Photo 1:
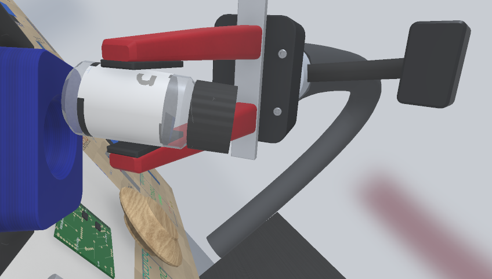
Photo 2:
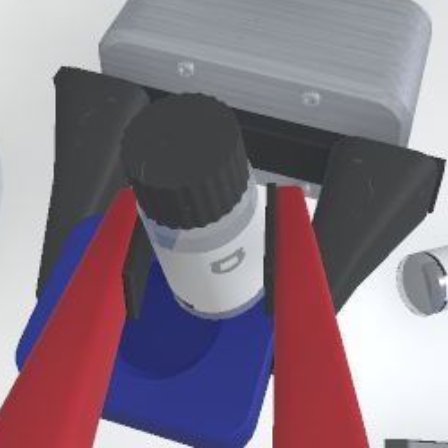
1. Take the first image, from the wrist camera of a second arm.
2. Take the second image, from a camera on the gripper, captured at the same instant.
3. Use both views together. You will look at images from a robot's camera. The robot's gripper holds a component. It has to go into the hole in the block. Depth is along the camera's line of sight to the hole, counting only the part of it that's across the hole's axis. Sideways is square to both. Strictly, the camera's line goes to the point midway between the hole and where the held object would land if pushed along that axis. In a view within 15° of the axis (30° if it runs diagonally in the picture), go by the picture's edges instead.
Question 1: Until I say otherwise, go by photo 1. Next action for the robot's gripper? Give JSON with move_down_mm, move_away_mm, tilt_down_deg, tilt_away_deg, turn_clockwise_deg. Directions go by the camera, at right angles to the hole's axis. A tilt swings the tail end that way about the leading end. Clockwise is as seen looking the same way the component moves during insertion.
{"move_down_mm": 12.0, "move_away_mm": 8.0, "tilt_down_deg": -8, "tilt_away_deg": 8, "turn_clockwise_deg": 0}
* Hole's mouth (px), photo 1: [62, 136]
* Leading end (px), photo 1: [77, 97]
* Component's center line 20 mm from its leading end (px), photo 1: [147, 107]
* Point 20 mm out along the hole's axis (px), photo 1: [130, 137]
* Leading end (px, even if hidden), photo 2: [223, 273]
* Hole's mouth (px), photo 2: [160, 311]
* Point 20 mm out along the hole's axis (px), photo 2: [146, 278]
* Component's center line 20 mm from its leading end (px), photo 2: [206, 220]
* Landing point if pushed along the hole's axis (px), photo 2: [225, 285]
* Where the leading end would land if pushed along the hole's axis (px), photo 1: [50, 96]
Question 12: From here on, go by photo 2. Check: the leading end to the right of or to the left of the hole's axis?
Right
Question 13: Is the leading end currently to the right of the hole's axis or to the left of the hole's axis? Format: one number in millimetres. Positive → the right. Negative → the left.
14
